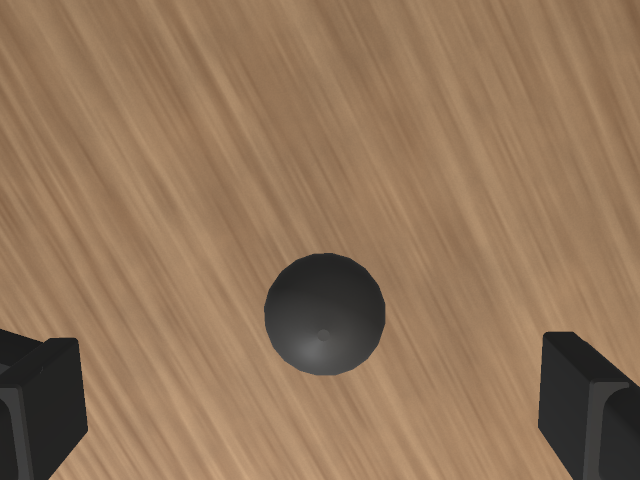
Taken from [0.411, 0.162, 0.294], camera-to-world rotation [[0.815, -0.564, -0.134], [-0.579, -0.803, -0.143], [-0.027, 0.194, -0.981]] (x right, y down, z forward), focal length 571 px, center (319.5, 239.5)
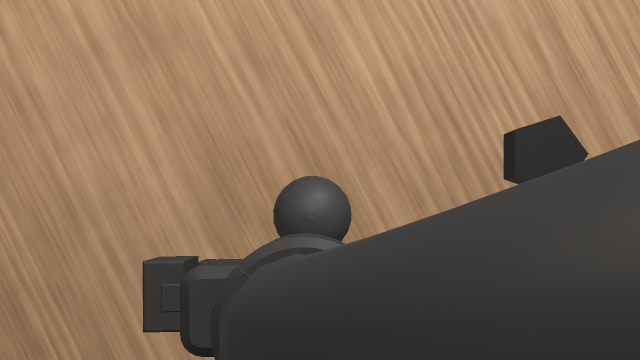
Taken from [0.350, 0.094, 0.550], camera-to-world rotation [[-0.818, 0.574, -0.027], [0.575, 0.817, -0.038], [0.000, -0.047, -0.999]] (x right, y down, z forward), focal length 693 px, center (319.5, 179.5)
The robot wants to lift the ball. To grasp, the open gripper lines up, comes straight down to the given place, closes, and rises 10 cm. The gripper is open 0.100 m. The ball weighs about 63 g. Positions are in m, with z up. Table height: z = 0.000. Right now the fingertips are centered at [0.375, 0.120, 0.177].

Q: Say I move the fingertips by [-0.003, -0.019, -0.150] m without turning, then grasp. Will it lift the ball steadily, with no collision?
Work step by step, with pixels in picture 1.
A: Open fingertips: [237, 281] and [445, 278]
Their height above the table: 0.027 m
Way in: clear.
The fingers overlap it by 0.030 m from their tips.
Width at the pads: 0.056 m
Once gripped, the pads press on it about 20° from head-on.
Weight: about 63 g
Center of mass: [324, 313], 0.016 m horizontally from the middle of where it's gripped
The pads can hold that.
Answer: Yes

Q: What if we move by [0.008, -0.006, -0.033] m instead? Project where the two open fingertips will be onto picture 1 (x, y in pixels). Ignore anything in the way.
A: [171, 336] and [533, 331]

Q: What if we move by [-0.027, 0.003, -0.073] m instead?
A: [109, 327] and [393, 323]

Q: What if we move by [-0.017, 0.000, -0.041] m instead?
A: [100, 354] and [440, 350]

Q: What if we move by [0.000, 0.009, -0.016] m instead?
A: [89, 328] and [496, 323]

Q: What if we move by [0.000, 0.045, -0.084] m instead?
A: [106, 184] and [388, 178]
